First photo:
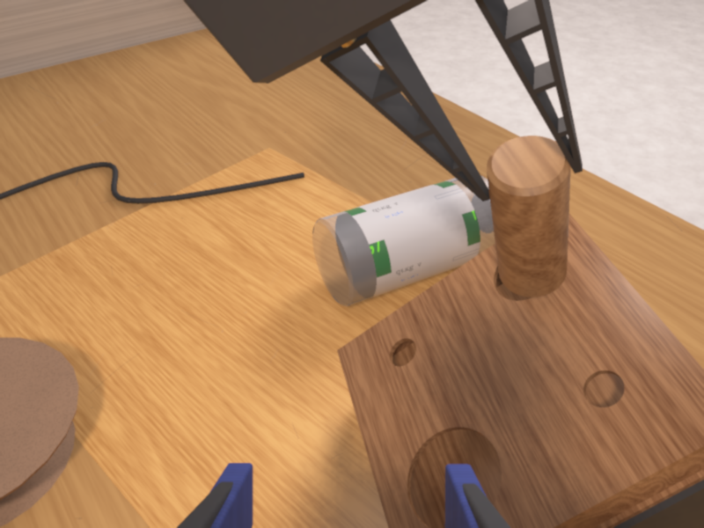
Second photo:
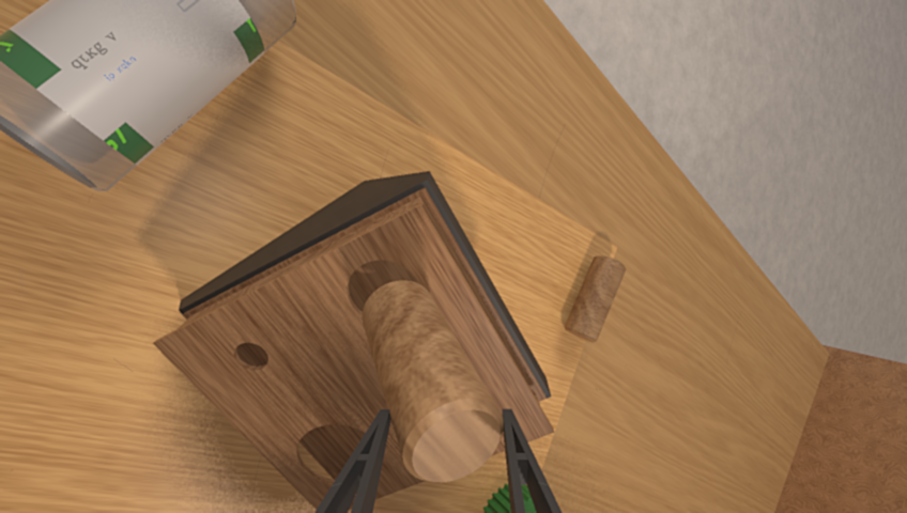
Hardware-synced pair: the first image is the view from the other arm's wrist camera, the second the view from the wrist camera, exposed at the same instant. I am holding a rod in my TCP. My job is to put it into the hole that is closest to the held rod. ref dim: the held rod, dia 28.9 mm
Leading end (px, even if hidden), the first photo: (532, 271)
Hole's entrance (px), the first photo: (524, 272)
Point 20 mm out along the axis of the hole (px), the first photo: (506, 248)
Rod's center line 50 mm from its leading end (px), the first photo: (529, 198)
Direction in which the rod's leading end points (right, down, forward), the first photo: [0.25, 0.56, 0.79]
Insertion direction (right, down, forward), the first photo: [0.56, 0.54, 0.63]
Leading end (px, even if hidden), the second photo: (397, 310)
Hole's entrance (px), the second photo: (383, 293)
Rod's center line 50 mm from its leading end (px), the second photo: (434, 394)
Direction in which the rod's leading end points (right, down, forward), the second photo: [-0.35, -0.40, 0.85]
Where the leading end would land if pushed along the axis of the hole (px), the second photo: (399, 302)
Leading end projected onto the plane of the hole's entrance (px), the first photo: (537, 278)

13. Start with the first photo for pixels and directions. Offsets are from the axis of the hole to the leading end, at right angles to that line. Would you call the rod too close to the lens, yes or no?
Yes

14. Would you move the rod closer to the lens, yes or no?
No

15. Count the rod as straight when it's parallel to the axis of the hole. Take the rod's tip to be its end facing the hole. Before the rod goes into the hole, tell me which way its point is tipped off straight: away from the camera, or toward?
Away

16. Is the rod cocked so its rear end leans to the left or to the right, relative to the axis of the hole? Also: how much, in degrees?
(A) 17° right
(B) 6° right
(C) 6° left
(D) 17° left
A

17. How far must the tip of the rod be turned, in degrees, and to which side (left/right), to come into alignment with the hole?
17 degrees, right

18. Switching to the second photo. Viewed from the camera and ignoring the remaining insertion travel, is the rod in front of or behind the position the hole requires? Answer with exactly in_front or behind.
behind

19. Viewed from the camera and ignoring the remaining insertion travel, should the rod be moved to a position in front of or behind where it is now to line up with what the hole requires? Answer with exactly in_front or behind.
in_front
